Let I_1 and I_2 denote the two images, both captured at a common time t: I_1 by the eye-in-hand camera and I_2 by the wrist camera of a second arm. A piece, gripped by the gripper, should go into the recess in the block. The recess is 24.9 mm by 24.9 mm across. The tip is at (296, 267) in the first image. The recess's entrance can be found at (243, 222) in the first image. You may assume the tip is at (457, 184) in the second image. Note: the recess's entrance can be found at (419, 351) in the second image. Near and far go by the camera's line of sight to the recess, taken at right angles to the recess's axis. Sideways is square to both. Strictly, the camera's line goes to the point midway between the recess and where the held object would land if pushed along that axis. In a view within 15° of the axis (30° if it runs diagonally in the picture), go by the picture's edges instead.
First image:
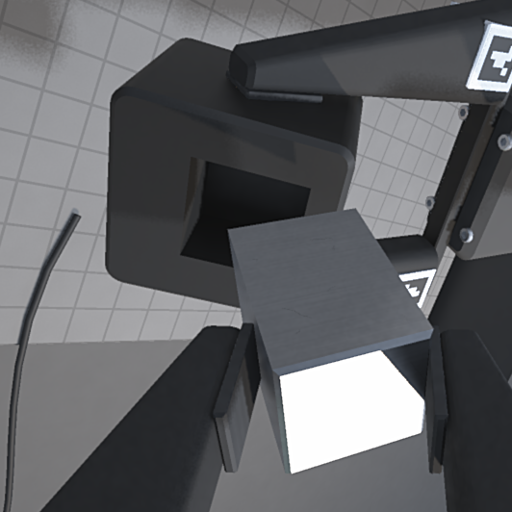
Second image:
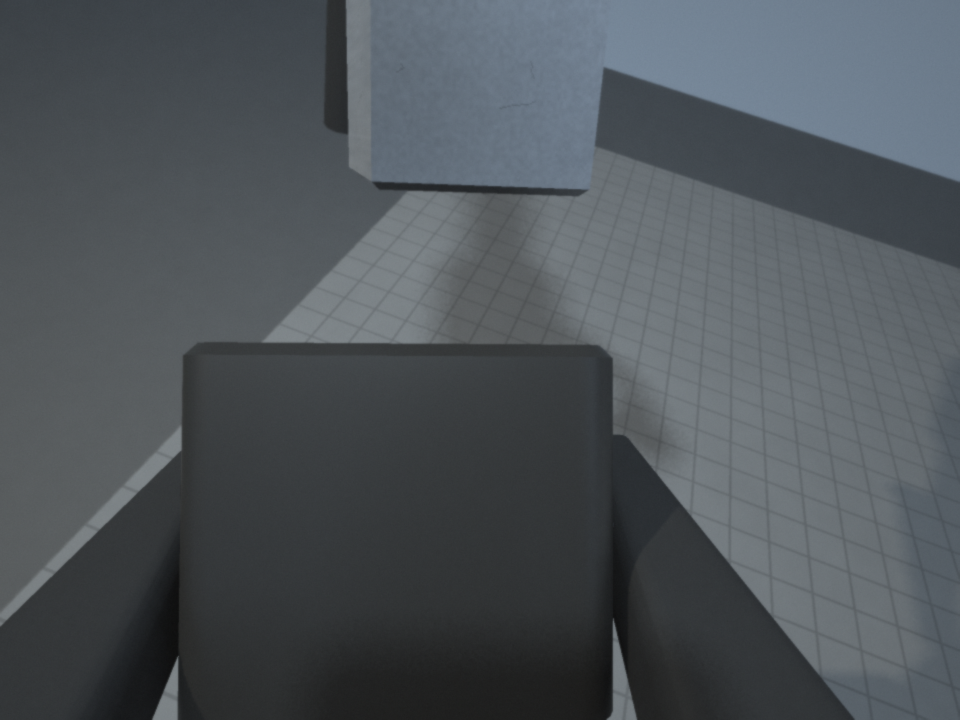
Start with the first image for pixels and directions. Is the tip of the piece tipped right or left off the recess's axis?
left
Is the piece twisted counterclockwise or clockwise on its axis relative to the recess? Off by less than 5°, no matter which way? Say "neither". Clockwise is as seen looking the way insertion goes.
counterclockwise
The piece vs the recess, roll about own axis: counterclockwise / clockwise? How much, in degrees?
counterclockwise, 15°
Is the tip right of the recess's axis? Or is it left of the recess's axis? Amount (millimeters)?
right, 12.9 mm
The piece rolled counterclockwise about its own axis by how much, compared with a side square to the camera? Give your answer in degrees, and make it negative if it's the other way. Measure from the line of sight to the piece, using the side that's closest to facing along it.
-15
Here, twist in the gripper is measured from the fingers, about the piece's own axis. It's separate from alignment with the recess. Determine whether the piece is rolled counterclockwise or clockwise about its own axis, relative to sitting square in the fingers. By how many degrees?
clockwise, 1°
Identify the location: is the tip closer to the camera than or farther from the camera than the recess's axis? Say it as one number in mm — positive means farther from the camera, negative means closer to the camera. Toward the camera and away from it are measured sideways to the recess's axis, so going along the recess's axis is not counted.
-6.4
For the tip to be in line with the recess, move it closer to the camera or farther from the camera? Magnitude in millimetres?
farther, 6.4 mm
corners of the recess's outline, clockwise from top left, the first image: (190, 156), (311, 188), (288, 280), (179, 255)
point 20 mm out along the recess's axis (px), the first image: (221, 274)
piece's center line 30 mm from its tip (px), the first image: (345, 377)
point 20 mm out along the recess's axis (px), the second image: (420, 209)
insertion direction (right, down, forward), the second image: [0.00, 1.00, -0.02]
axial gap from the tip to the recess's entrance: 19.3 mm
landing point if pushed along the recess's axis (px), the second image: (456, 346)
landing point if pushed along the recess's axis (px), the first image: (308, 218)
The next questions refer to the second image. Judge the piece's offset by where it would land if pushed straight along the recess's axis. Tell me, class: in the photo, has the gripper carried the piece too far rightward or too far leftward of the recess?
It has carried it too far rightward.
